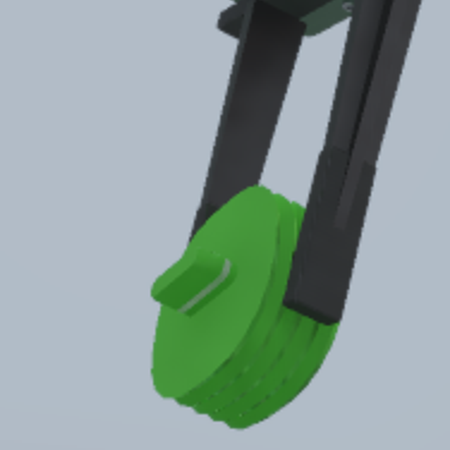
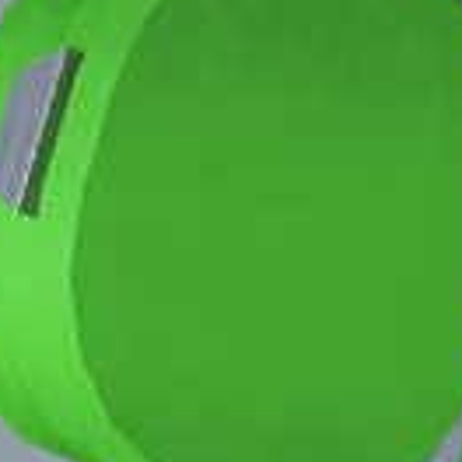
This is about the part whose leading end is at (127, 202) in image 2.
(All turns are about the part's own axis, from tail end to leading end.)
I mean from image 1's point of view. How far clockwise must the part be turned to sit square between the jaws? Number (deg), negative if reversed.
17
